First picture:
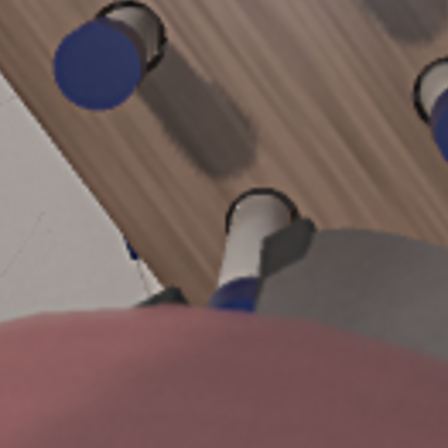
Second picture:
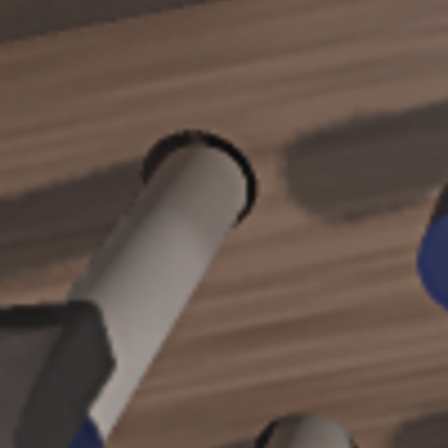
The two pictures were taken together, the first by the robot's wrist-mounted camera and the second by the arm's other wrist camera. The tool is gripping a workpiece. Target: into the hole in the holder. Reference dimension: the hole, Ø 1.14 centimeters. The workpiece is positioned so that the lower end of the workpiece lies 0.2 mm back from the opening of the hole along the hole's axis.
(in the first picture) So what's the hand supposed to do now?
It's lined up and straight, so push it straight in.
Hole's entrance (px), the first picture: (263, 224)
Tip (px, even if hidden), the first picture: (261, 221)
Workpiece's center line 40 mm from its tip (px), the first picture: (252, 300)
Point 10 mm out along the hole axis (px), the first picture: (261, 241)
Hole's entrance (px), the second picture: (199, 182)
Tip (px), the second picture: (204, 182)
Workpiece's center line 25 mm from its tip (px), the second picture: (127, 300)
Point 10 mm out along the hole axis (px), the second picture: (170, 226)
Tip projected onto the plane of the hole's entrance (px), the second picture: (205, 181)
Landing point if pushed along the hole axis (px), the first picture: (261, 221)
